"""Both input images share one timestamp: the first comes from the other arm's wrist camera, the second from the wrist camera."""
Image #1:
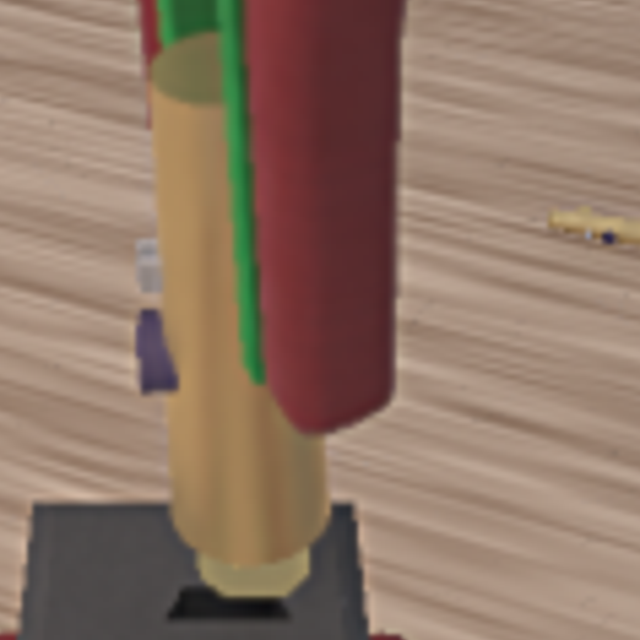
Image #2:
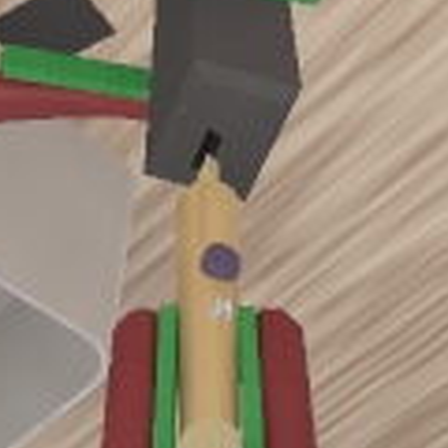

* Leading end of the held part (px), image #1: (256, 590)
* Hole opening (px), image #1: (228, 603)
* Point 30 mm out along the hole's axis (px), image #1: (232, 123)
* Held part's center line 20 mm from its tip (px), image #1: (236, 303)
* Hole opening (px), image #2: (207, 151)
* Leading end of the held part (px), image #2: (206, 164)
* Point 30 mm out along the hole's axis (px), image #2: (209, 413)
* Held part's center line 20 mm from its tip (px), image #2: (207, 314)
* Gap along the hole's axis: 0.5 mm
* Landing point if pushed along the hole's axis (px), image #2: (206, 161)
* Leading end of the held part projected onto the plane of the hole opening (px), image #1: (256, 596)
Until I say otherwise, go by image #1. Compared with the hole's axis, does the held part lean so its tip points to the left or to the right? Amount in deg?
3° right
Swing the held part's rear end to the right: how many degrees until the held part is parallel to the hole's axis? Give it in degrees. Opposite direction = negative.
3
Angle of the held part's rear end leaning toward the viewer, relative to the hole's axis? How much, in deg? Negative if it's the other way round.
1
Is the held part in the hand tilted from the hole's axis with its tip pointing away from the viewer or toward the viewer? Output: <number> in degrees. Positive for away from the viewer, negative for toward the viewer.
1
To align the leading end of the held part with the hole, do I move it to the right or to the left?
Left
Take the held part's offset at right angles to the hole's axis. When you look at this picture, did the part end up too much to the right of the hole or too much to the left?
right
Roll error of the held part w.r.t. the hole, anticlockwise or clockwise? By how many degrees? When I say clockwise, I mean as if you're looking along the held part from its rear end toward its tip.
1° clockwise
